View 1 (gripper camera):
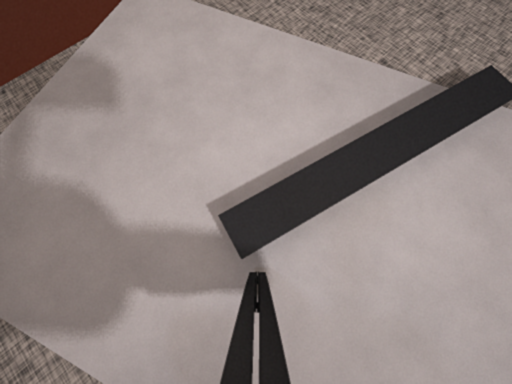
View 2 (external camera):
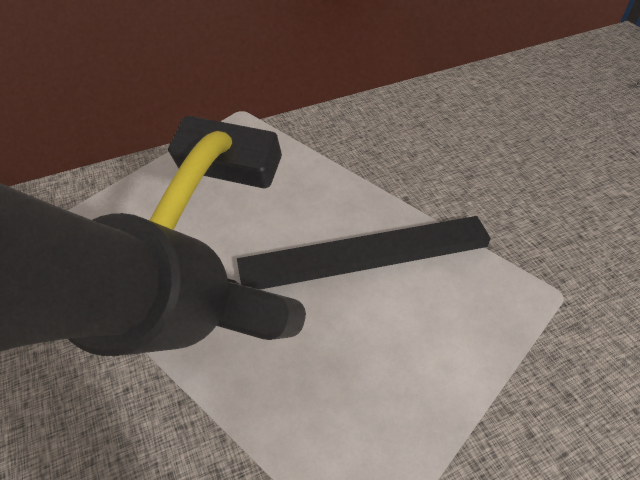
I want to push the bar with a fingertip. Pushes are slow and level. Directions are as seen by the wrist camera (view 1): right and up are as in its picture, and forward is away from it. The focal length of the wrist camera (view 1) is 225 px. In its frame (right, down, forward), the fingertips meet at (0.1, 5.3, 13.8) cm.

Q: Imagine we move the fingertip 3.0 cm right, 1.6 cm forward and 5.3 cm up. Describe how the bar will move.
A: It slides, and turns clockwise by about 10° (seen from above).
